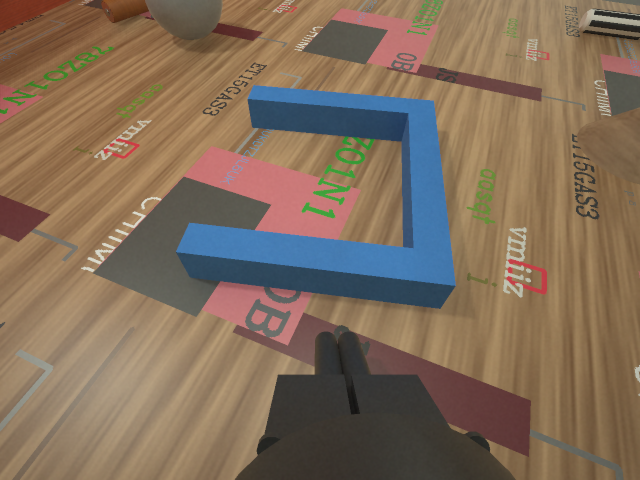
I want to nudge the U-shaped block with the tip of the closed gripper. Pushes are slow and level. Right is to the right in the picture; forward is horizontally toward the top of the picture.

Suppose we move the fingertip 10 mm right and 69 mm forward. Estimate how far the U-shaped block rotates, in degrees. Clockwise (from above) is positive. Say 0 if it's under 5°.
0

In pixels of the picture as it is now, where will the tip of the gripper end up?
(350, 228)

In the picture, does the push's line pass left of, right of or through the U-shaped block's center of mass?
Through it

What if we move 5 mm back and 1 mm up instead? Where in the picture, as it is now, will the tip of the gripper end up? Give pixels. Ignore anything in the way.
(337, 357)

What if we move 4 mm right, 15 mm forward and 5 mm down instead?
(344, 320)
